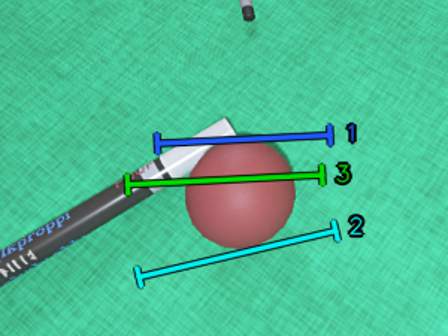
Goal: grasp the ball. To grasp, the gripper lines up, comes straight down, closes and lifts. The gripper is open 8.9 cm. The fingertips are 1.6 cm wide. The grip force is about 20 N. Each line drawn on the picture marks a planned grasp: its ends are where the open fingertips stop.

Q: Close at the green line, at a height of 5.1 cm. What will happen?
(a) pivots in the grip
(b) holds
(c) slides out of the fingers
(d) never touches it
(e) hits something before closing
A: c
